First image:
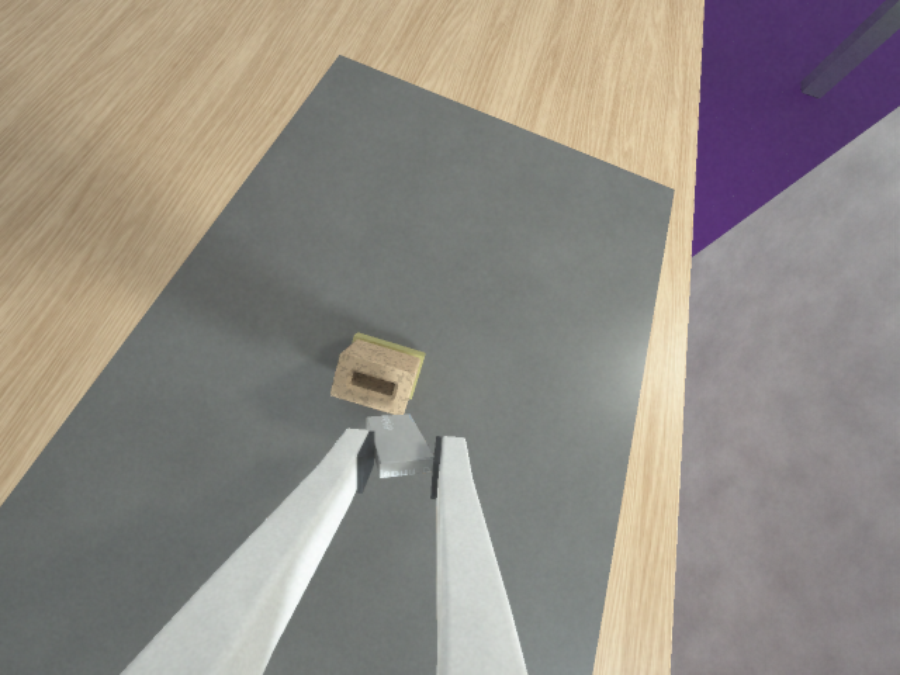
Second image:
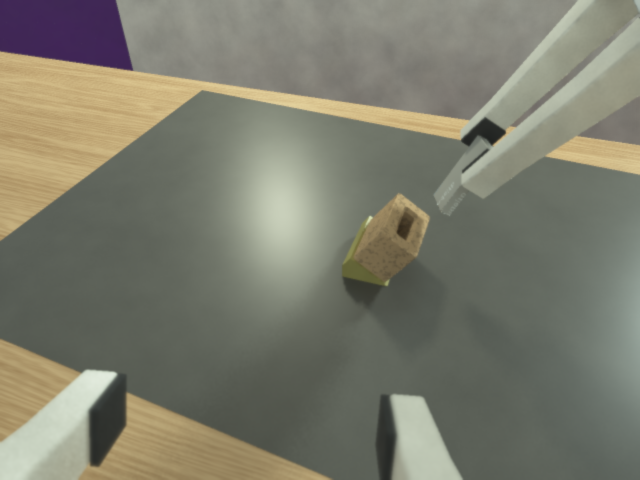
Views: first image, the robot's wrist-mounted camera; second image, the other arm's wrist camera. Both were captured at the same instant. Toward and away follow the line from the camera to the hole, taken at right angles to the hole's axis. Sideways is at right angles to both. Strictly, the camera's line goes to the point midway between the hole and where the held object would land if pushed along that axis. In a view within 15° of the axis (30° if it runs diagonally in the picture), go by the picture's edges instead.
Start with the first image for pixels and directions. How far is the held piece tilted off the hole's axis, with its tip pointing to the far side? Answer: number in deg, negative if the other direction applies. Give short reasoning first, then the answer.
Tip at (388, 421)
30 mm back along its center line: (402, 453)
If it were straight, that would be at (373, 456)
The difference has a component of 12.1 px to the near side
At about 2.41 px/mm, that's 12.1 / 2.41 = 5.0 mm
Its back end leans asin(5.0 / 30) = 10° that way, so its tip points to the far side
=> 10
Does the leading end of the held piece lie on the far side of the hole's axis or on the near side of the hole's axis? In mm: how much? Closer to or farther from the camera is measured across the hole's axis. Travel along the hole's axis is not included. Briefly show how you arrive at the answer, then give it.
The first image: tip at (388, 421), hole at (372, 385)
The second image: tip at (440, 205), hole at (407, 224)
Let g be the gap along the axis, d the offset away from the first image's camera, and s the offset to the right in the first image
s ≈ 14.4 mm
In the first image it looks 9.7 mm out along the axis: 0.4 g + 0.91 d - 0.09 s = 9.7
In the second image it looks 19.8 mm out along the axis: 0.81 g + 0.07 d + 0.58 s = 19.8
Solving: g = 13.6 mm, d = 6.1 mm
=> 6.1 mm to the far side
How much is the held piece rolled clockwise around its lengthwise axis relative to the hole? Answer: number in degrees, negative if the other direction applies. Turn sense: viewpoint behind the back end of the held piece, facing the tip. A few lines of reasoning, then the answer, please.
Across its tip, its midline runs from (367, 422) to (409, 419)
Matched to the hole, that would run from (367, 418) to (408, 424)
So it's rolled about 13° counterclockwise
=> -13
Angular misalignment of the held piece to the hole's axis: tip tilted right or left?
Left
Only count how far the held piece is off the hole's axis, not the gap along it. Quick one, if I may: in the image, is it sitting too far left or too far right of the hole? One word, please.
right
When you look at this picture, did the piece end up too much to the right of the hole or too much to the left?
right
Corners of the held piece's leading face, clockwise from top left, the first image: (367, 417), (409, 414), (408, 425), (367, 428)
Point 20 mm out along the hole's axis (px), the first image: (361, 401)
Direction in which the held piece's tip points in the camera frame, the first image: [-0.32, -0.21, 0.93]
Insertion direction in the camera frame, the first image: [0.03, -0.23, 0.97]
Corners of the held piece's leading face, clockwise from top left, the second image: (433, 195), (440, 199), (448, 215), (440, 211)
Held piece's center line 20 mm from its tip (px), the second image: (463, 175)
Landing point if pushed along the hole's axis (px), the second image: (424, 219)
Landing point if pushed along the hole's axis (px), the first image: (393, 408)
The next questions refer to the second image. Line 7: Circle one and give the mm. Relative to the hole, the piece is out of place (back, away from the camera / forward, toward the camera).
Back, away from the camera, 15.1 mm
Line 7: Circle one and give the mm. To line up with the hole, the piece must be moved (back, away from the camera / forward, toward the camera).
Forward, toward the camera, 15.1 mm
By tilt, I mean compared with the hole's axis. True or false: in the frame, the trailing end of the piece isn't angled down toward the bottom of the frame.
True
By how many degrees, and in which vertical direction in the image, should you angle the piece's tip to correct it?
12° up
